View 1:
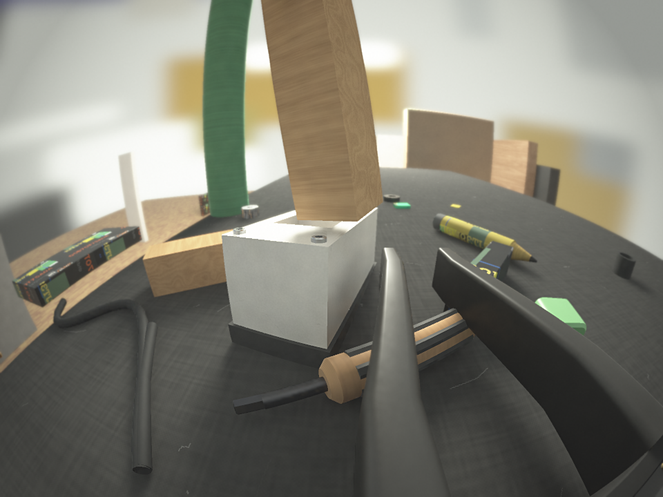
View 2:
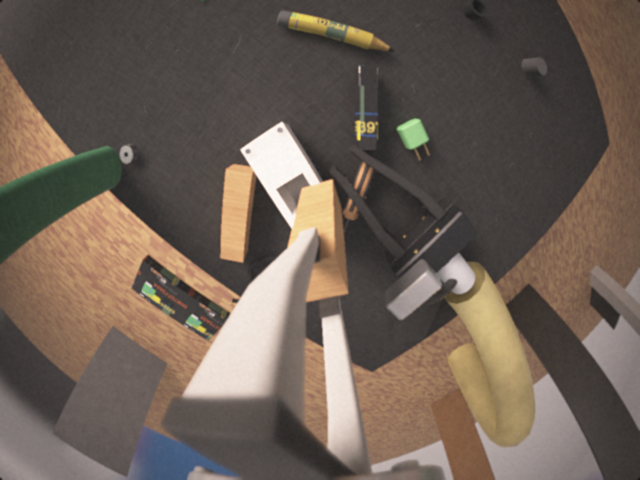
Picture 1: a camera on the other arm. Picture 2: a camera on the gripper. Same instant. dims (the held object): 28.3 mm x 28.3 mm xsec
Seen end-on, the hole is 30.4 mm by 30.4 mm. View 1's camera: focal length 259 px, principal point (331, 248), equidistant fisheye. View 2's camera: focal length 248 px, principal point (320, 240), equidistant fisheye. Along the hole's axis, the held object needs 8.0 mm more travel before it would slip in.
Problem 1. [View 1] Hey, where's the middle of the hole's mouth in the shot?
(312, 219)

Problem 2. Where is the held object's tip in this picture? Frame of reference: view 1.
(341, 210)

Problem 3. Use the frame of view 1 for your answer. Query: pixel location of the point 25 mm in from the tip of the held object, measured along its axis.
(333, 153)

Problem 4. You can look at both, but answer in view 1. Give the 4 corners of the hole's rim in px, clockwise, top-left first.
(272, 223), (299, 213), (348, 217), (331, 227)

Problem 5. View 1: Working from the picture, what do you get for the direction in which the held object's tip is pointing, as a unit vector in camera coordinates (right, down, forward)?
[0.15, 0.91, 0.39]

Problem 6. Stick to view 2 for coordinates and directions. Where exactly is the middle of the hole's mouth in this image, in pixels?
(297, 194)

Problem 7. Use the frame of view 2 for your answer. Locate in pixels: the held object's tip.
(321, 197)

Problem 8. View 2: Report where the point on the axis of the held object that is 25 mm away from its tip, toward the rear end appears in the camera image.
(321, 210)

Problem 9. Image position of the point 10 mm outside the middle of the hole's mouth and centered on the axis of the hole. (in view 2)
(296, 196)

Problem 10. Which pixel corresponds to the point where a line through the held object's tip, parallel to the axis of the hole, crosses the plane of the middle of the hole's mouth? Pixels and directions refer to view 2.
(321, 195)

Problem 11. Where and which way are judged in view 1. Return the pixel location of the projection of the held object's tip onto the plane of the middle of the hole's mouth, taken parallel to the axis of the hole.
(341, 227)

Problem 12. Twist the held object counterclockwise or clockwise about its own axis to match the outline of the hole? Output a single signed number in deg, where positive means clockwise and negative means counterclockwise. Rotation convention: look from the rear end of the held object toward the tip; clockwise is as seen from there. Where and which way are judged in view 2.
-13

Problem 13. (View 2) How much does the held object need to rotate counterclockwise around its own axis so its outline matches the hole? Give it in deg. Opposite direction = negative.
+13

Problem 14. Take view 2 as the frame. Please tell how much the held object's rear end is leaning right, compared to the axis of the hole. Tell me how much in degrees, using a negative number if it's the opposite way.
-1

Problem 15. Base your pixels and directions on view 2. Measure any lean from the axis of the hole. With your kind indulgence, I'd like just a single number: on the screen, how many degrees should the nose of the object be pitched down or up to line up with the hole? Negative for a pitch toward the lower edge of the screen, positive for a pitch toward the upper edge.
-12°

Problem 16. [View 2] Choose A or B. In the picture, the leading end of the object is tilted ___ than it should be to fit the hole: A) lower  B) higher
B

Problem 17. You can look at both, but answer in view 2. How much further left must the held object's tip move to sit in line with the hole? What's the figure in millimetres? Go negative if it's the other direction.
+23.3

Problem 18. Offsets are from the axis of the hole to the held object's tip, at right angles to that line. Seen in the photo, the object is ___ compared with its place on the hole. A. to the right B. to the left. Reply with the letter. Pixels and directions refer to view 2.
A

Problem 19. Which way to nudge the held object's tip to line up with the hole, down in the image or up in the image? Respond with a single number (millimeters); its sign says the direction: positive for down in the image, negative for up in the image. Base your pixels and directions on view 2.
-1.7

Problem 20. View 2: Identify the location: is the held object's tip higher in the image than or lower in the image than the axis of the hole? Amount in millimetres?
1.7 mm lower
